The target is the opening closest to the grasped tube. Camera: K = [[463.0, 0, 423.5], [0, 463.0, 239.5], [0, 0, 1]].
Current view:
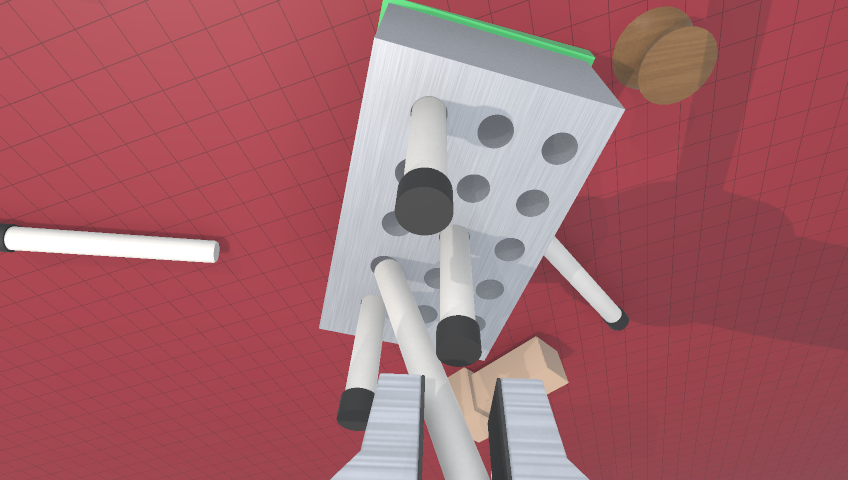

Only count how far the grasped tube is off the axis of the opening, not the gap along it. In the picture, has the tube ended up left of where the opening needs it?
No

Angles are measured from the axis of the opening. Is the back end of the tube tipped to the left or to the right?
right

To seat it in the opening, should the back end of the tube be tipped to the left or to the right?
left

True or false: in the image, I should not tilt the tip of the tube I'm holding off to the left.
True
